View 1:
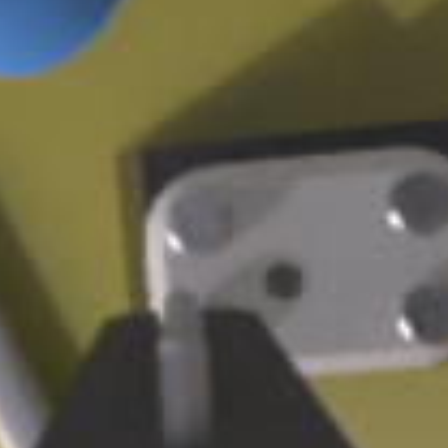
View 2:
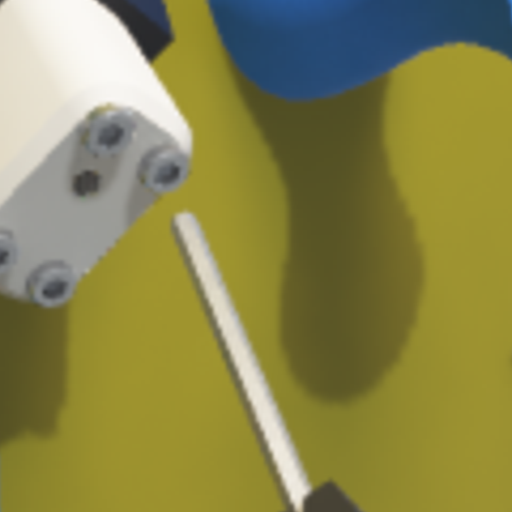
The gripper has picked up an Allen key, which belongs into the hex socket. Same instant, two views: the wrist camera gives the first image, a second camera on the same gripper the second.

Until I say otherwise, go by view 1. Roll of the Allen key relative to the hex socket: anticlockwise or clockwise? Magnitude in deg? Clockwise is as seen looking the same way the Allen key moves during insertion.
Hard to tell from this view: somewhere between 11° clockwise and 20° anticlockwise. I'd look again from closer, or from another side.
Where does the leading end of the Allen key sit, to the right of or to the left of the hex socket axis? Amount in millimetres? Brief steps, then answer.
Tip at (180, 304), hex socket at (283, 282)
Gap along the axis ≈ 15.8 mm
Pushed straight in, it lands at (198, 290)
Its miss has a component of 84.7 px to the left
Scale that way ≈ 10.99 px/mm
Offset = 84.7 / 10.99 = 7.7 mm
=> 7.7 mm left
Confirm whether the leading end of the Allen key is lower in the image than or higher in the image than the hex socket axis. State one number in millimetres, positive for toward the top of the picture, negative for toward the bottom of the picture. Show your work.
Tip at (180, 304), hex socket at (283, 282)
Gap along the axis ≈ 15.8 mm
Pushed straight in, it lands at (198, 290)
Its miss has a component of 8.4 px toward the bottom of the picture
Scale that way ≈ 10.98 px/mm
Offset = 8.4 / 10.98 = 0.8 mm
=> -0.8
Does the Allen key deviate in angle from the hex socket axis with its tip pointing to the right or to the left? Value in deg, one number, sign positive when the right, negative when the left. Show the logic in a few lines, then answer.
Tip at (180, 304)
50 mm back along its center line: (183, 364)
If it were straight, that would be at (88, 376)
The difference has a component of 94.0 px to the right
At about 17.17 px/mm, that's 94.0 / 17.17 = 5.5 mm
Its back end leans asin(5.5 / 50) = 6° that way, so its tip points to the left
=> -6
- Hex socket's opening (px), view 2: (87, 183)
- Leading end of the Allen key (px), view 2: (182, 220)
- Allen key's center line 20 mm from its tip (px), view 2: (239, 358)
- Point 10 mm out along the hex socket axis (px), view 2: (115, 236)
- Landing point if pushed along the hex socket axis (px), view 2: (132, 136)
